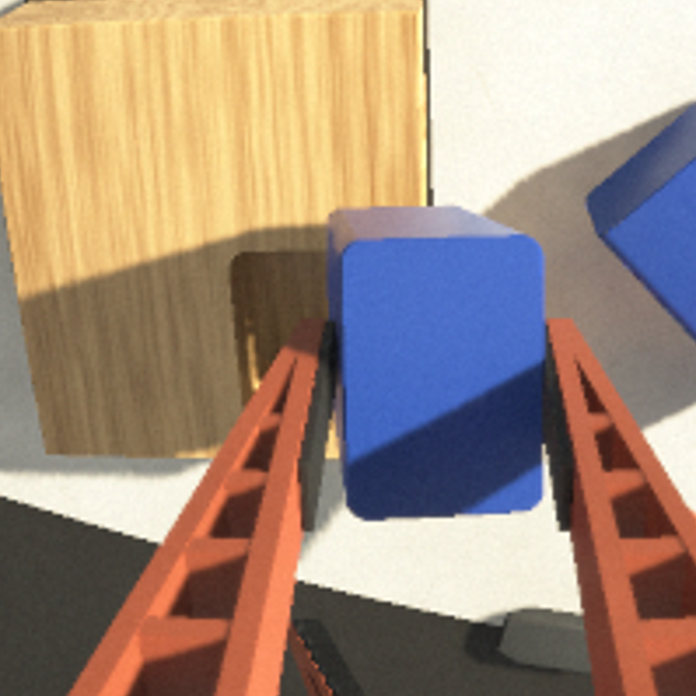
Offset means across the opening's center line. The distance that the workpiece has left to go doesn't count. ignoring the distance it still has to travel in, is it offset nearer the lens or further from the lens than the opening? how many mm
nearer the lens, 17 mm

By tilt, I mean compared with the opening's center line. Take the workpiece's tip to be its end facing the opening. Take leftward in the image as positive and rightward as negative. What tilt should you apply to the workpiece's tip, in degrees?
-4°

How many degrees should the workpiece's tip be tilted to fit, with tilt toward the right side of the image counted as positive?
4°

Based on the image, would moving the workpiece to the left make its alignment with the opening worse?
No

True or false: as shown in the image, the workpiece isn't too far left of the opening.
True

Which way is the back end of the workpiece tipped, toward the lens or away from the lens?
Toward the lens

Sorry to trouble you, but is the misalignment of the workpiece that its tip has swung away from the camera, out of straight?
Yes
